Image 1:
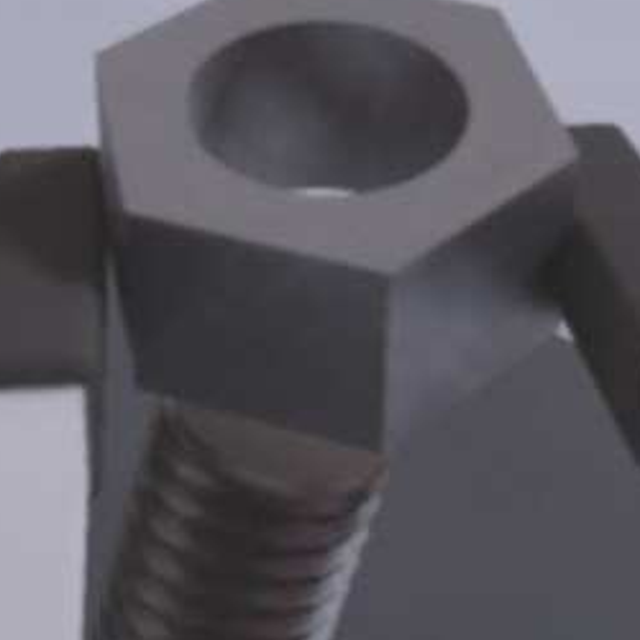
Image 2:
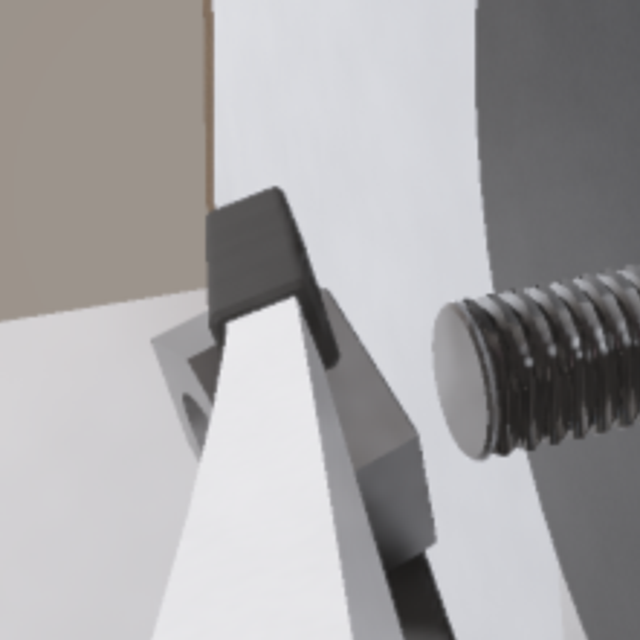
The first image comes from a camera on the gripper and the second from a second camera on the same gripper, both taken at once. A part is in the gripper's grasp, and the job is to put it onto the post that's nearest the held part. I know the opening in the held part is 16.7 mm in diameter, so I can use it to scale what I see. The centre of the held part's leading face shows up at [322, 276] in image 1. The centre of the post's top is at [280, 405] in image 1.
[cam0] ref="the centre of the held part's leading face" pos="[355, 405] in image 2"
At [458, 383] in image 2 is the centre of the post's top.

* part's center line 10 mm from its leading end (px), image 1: [325, 150]
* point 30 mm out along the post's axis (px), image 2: [144, 443]
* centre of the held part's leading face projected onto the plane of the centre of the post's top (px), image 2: [459, 384]
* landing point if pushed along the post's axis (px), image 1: [280, 408]
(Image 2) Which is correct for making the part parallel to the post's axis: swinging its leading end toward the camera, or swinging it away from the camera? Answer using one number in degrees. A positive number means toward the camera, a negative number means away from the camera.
2
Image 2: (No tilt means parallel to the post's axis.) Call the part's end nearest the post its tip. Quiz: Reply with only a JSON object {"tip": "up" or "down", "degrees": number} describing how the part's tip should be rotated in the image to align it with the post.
{"tip": "down", "degrees": 17}
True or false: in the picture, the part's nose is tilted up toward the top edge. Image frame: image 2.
True
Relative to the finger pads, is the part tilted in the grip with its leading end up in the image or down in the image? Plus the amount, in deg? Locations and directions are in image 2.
Unclear from this view: probably between 28° up and 13° down. I'd look again from closer, or from another side.
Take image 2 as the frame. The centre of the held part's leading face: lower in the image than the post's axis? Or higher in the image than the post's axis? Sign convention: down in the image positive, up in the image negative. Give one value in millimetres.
0
